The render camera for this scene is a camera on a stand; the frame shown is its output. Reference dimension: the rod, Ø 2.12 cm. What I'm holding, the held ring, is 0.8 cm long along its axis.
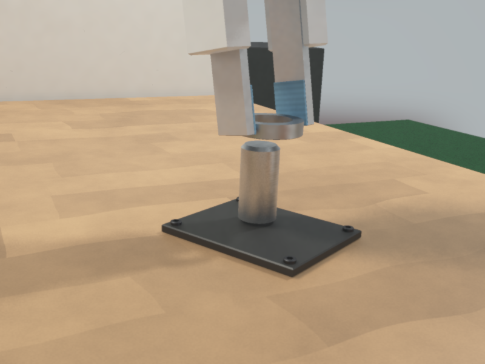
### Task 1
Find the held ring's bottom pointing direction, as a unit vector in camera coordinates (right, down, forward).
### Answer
[-0.04, 0.96, 0.28]
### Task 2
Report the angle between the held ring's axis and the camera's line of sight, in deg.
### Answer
79°
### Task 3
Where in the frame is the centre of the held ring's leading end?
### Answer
(268, 132)
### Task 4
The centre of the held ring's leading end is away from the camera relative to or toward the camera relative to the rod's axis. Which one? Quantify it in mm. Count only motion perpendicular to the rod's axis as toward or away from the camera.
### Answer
Can't tell exactly from this view: probably between 5.0 mm toward and 6.0 mm away. I'd look again from closer, or from another side.
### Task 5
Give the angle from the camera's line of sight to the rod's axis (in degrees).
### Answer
78°
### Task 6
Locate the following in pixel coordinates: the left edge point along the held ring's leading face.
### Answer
(234, 131)
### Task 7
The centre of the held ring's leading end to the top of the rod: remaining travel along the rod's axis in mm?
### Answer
6.6 mm
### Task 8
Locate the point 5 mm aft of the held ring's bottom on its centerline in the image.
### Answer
(268, 123)
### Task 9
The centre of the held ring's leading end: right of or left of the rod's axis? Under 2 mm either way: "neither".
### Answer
right
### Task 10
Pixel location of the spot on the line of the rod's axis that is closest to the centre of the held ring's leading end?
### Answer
(261, 131)
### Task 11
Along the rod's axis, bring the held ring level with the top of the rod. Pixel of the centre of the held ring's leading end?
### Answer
(267, 145)
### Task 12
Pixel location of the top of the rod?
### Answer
(260, 143)
